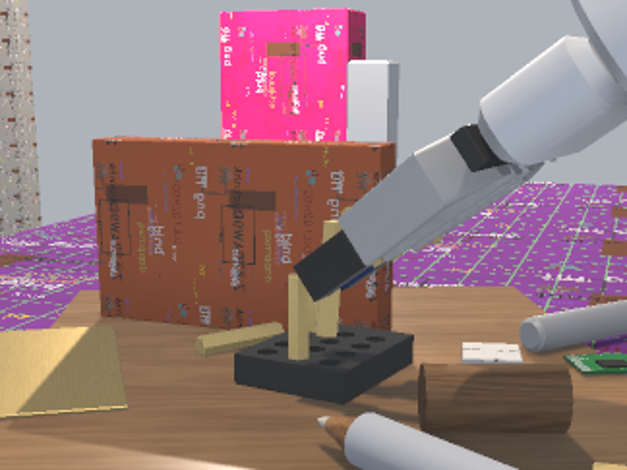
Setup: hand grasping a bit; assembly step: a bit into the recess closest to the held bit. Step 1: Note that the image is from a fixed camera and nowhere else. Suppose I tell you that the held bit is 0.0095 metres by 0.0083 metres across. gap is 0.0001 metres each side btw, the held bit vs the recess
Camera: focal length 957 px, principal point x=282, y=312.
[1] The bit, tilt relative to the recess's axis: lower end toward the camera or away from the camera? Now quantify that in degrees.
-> Toward, 6.3°
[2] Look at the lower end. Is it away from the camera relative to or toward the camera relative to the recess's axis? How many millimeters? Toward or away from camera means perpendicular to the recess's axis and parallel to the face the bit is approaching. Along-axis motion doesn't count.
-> Can't tell exactly from this view: probably between 10.0 mm toward and 2.0 mm away. I'd look again from closer, or from another side.
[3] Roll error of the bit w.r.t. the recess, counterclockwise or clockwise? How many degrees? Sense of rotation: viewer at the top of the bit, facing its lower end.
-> Unclear from this view: somewhere between 23.0° clockwise and 15.0° counterclockwise. I'd look again from closer, or from another side.
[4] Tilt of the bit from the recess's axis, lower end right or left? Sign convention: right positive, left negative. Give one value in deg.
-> -3.7
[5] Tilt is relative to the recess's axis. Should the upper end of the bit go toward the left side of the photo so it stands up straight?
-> Yes
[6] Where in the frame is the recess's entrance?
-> x=330, y=362
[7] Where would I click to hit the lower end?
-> x=326, y=336
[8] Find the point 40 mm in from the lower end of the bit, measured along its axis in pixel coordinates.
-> x=333, y=236
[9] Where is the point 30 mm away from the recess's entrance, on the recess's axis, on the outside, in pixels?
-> x=330, y=290
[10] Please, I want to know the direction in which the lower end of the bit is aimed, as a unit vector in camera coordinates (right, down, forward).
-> [-0.07, 0.99, 0.13]
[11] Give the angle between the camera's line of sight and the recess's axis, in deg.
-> 73.2°
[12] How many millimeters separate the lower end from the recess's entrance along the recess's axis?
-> 11.7 mm
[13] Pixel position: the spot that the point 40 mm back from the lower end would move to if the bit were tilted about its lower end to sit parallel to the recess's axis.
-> x=327, y=237
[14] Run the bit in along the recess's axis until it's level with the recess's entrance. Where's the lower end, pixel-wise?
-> x=326, y=364
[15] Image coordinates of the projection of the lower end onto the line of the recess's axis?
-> x=330, y=334
